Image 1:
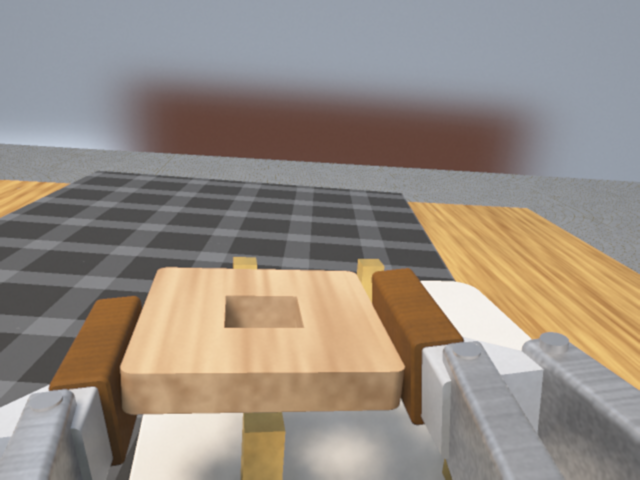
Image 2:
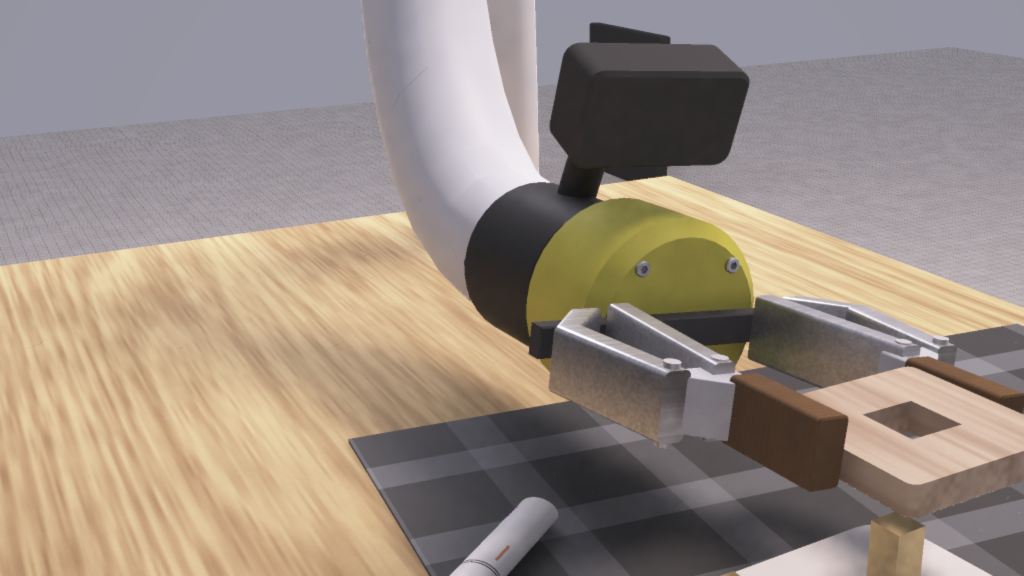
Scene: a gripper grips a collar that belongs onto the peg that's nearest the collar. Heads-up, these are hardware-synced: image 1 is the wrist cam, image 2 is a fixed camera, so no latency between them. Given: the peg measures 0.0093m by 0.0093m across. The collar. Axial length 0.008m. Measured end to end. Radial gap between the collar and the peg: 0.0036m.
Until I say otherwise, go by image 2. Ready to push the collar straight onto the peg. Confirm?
Yes. It's lined up and straight, so guide it straight on.
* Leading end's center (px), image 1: (261, 345)
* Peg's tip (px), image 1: (263, 419)
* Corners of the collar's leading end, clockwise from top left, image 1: (159, 297), (351, 300), (402, 410), (119, 416)
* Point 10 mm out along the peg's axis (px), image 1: (265, 382)
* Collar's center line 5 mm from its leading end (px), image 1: (262, 324)
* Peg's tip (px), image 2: (898, 523)
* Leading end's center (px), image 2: (908, 450)
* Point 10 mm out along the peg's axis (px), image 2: (901, 487)
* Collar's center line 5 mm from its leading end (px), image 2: (910, 432)
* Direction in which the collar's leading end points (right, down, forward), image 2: [0.01, 0.95, 0.32]
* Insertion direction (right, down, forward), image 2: [0.01, 0.95, 0.32]
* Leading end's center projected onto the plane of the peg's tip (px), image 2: (901, 521)
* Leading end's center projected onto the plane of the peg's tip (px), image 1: (257, 420)
